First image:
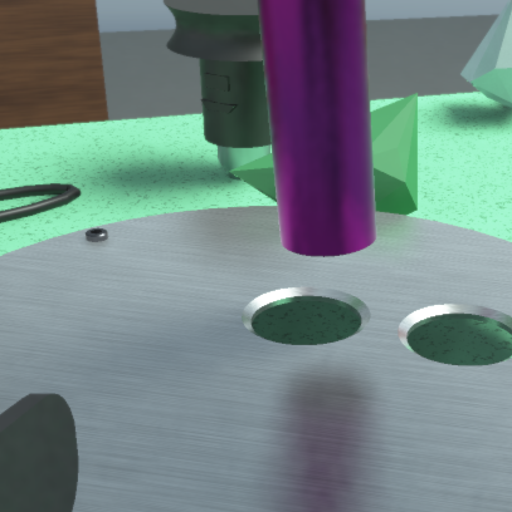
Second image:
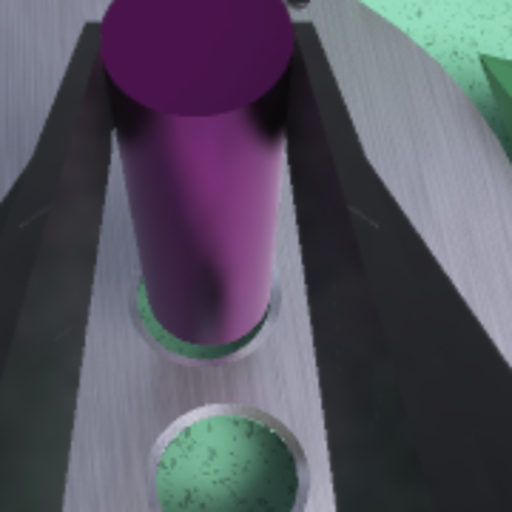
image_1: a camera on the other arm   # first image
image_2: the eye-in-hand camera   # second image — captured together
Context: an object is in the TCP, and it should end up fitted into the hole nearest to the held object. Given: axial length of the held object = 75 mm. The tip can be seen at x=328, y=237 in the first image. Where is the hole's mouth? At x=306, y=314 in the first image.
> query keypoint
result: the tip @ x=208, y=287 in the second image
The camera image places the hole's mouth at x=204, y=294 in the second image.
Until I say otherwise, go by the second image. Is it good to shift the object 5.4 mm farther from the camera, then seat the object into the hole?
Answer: No. Tilt the object's tail end 3.3° closer to the camera, pivoting on its tip. Then make that move, and push it straight in.
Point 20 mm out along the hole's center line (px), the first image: x=305, y=235
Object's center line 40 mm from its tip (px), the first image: x=315, y=57
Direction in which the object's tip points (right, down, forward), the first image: [0.02, 0.88, 0.47]
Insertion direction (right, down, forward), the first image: [-0.04, 0.89, 0.46]
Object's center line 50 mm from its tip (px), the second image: x=201, y=146
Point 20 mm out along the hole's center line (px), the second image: x=204, y=259
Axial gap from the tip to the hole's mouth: 20.2 mm
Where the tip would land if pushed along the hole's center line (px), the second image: x=207, y=320
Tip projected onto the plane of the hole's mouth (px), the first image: x=329, y=317
